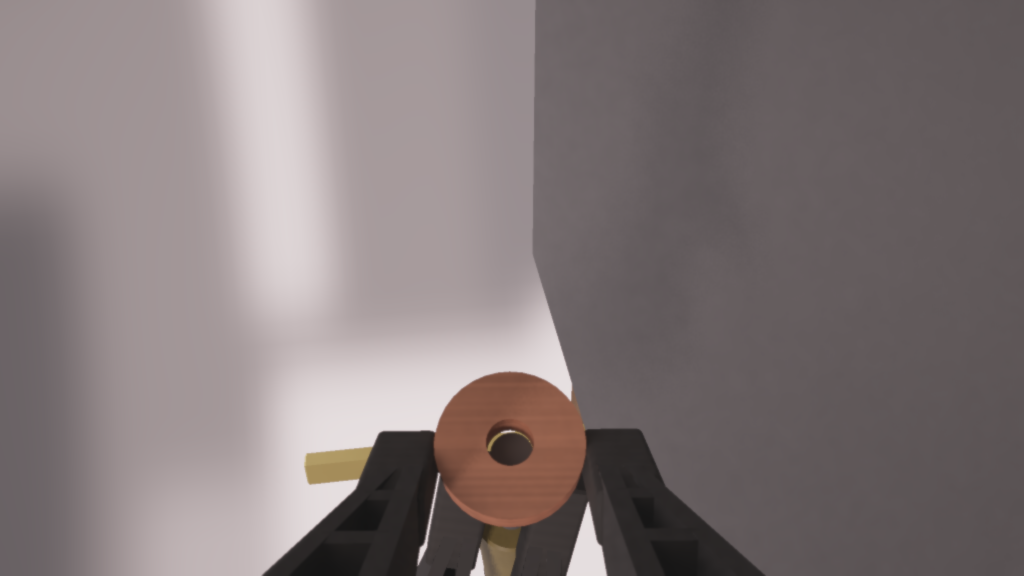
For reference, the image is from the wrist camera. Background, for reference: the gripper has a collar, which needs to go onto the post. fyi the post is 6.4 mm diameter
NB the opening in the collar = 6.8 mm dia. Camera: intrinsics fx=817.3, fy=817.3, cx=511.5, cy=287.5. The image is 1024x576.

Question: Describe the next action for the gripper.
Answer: It's lined up and straight, so guide it straight on.
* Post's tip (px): (511, 453)
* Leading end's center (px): (510, 453)
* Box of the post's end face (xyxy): [490, 432, 533, 474]
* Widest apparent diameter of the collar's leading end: 146 px
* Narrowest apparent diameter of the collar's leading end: 142 px
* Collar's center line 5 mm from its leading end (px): (510, 442)
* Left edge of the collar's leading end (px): (437, 453)
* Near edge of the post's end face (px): (511, 475)
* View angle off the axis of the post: 16°
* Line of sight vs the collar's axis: 16°
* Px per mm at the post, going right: 6.8
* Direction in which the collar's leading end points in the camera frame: [0.01, 0.46, 0.89]
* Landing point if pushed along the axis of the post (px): (510, 453)
